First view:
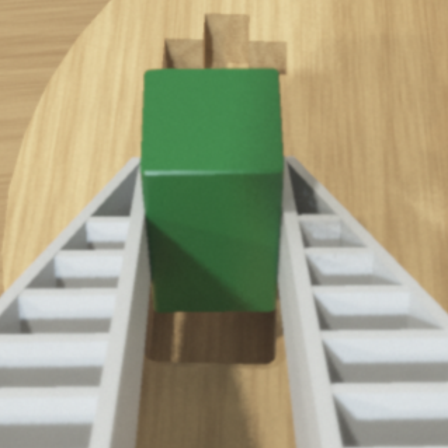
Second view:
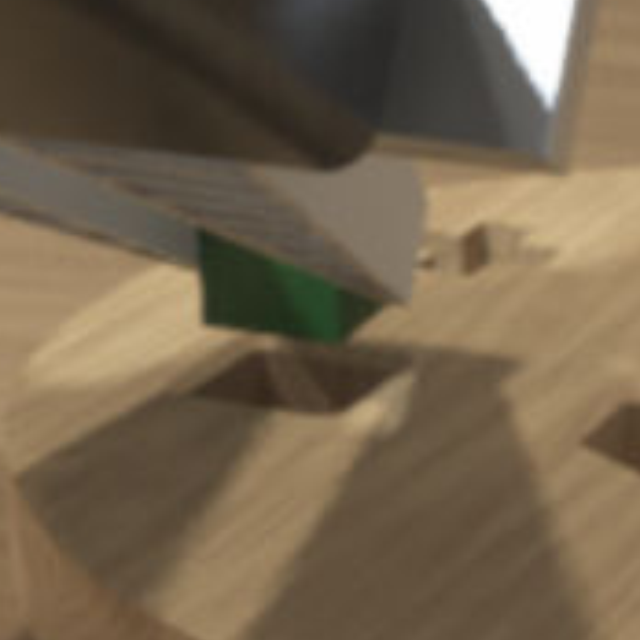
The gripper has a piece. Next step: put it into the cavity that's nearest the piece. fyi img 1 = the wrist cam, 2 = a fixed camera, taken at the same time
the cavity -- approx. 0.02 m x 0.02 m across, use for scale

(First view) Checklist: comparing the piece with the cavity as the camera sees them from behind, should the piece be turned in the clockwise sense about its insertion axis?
Yes

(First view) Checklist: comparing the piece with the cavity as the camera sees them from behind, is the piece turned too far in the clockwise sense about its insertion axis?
No

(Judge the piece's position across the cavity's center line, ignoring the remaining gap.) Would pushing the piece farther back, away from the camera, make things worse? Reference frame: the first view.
Yes

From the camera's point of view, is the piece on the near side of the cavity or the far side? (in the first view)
The far side.

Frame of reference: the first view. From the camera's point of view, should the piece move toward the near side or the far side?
Toward the near side.
